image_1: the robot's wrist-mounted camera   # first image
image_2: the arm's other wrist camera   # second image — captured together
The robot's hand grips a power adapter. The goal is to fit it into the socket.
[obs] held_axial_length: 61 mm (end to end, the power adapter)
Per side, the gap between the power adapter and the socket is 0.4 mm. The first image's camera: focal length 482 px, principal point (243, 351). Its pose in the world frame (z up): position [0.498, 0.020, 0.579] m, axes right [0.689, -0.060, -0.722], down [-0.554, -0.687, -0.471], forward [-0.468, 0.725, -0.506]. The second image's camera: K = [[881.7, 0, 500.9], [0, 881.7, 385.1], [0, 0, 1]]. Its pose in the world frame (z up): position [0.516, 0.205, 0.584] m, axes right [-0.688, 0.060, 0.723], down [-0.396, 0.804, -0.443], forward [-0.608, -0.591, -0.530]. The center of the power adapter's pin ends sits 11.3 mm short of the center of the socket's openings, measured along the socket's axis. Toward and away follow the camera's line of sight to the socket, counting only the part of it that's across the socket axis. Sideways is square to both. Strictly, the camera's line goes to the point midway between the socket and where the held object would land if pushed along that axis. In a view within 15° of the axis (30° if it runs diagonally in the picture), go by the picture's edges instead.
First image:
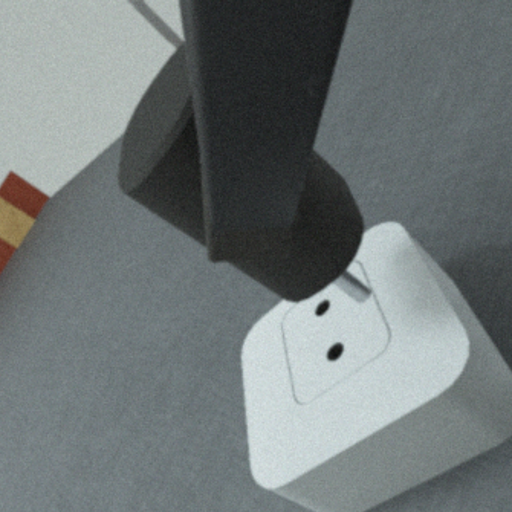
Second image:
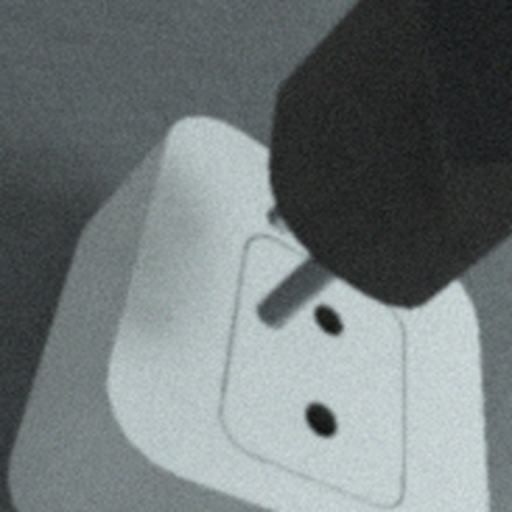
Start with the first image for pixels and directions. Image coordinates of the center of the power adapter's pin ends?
(354, 270)
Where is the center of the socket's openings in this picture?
(328, 328)
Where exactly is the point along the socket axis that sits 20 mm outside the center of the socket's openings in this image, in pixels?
(280, 291)
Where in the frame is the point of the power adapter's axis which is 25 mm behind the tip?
(287, 216)
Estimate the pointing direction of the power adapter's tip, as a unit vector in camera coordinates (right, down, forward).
[0.73, 0.39, 0.56]
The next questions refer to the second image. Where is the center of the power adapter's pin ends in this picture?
(272, 267)
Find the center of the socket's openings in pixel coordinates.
(325, 368)
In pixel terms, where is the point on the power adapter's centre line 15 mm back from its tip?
(345, 200)
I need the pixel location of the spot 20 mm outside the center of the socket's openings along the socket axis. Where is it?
(414, 302)
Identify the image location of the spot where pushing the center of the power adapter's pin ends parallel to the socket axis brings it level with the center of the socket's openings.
(225, 309)
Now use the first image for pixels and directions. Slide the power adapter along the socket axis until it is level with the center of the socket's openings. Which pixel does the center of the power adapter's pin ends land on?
(380, 294)
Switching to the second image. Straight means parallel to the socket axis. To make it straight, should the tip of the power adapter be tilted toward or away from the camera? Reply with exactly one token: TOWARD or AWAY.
AWAY
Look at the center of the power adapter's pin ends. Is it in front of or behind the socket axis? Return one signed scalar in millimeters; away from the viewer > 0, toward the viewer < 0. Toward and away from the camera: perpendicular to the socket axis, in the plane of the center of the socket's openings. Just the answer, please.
-8.1
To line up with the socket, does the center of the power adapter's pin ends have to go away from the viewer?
yes
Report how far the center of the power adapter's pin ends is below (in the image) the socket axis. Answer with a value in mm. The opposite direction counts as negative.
-15.4
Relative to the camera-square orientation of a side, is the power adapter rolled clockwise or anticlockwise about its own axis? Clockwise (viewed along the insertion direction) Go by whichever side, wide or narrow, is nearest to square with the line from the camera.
anticlockwise
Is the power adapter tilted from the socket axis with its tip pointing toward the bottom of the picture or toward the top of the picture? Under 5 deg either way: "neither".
neither
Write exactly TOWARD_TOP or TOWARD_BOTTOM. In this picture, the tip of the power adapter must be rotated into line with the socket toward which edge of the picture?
TOWARD_TOP
